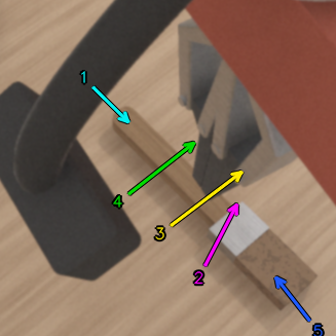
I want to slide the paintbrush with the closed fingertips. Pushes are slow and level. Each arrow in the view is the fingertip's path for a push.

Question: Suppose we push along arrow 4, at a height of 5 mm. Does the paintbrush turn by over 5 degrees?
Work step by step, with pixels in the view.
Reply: The push goes from [129, 193] to [193, 143].
In the view, it goes mostly right.
The center of mass is at [215, 210].
The push's line passes above the center of mass.
Pushing right, above the center of mass, turns it clockwise.
Answer: Yes.
